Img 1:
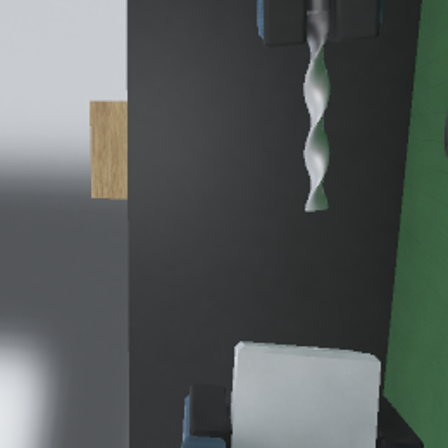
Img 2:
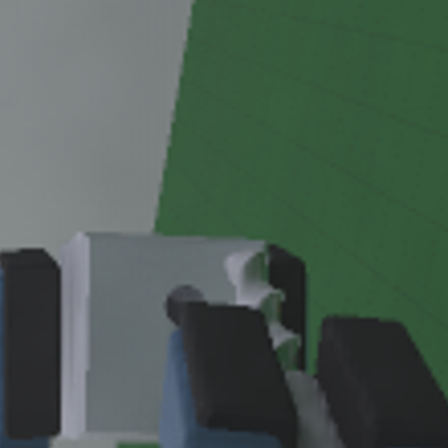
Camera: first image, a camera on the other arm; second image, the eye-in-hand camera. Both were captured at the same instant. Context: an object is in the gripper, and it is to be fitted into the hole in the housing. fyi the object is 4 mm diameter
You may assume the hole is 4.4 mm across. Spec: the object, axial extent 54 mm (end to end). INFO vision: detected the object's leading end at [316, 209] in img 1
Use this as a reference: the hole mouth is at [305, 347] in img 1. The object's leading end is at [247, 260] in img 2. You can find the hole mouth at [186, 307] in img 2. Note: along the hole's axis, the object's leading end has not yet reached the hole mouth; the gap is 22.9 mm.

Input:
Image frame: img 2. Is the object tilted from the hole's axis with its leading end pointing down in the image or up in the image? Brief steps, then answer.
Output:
Leading end at [247, 260]
30 mm back along its center line: [293, 396]
If it were straight, that would be at [353, 219]
The difference has a component of 175.5 px down in the image
At about 14.71 px/mm, that's 175.5 / 14.71 = 11.9 mm
Its back end leans asin(11.9 / 30) = 23° that way, so its leading end points up in the image
=> up

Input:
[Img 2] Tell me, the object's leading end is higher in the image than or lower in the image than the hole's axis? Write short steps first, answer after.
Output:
Leading end at [247, 260], hole at [186, 307]
Gap along the axis ≈ 22.9 mm
Pushed straight in, it lands at [192, 281]
Its miss has a component of 25.8 px up in the image
Scale that way ≈ 9.9 px/mm
Offset = 25.8 / 9.9 = 2.6 mm
=> higher

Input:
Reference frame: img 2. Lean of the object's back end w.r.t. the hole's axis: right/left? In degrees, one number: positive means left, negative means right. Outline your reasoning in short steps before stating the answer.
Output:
Leading end at [247, 260]
30 mm back along its center line: [293, 396]
If it were straight, that would be at [353, 219]
The difference has a component of 55.6 px left
At about 14.12 px/mm, that's 55.6 / 14.12 = 3.9 mm
Its back end leans asin(3.9 / 30) = 7° that way, so its leading end points right
=> +7
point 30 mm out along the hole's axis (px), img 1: [318, 162]
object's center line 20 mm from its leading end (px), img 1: [316, 82]
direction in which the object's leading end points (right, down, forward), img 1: [0.08, 0.93, 0.35]
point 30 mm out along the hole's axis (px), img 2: [260, 283]
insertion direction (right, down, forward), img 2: [-0.11, 0.23, 0.97]
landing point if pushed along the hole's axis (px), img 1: [307, 347]

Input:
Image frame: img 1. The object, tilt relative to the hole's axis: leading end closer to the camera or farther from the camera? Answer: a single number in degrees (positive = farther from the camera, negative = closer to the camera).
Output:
+24

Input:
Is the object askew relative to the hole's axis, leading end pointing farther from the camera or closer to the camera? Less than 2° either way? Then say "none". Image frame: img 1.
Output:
farther
